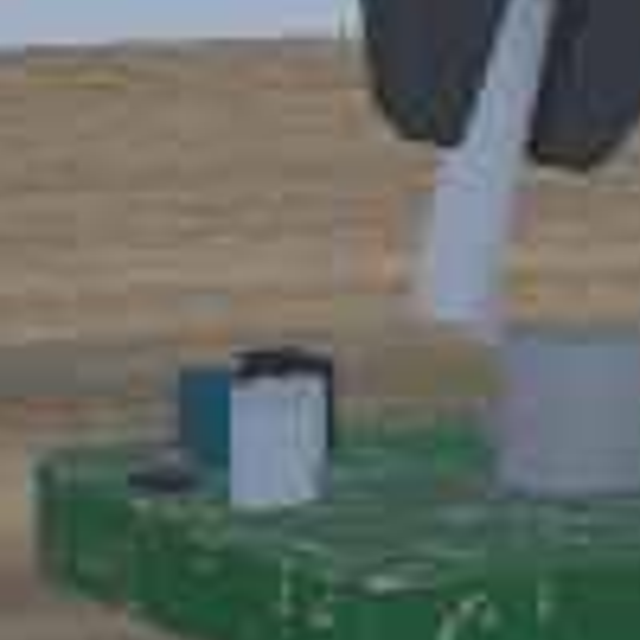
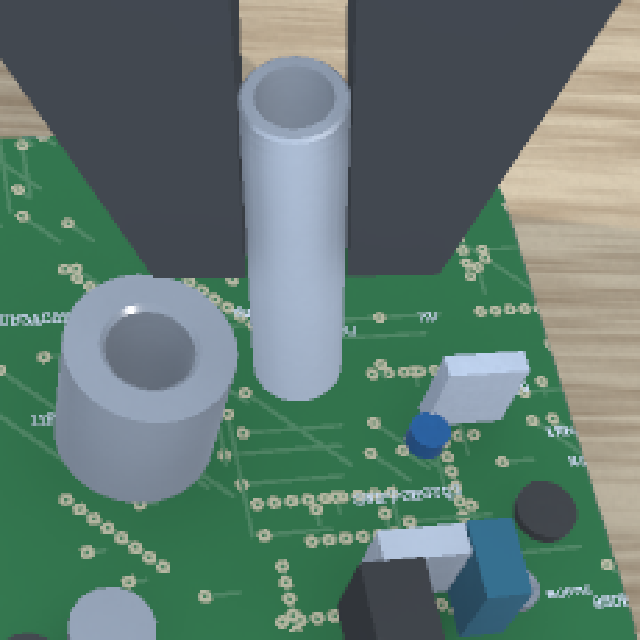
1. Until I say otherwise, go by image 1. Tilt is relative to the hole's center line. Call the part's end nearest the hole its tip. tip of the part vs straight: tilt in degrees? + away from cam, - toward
-4°
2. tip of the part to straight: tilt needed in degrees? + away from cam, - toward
+4°
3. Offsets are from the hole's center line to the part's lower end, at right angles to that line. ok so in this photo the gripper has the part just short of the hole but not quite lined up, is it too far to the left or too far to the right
too far to the left
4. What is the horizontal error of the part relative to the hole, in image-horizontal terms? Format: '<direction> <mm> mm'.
left 11.7 mm
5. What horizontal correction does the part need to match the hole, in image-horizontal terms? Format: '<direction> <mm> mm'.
right 11.7 mm
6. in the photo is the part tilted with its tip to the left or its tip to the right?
left
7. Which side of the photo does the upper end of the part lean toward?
The right.
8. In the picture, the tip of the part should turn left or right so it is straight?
right
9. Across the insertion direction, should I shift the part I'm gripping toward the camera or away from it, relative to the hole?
I should shift it away from the camera.
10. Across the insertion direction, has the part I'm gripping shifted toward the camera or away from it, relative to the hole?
It has shifted toward the camera.
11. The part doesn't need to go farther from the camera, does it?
Yes, it does.
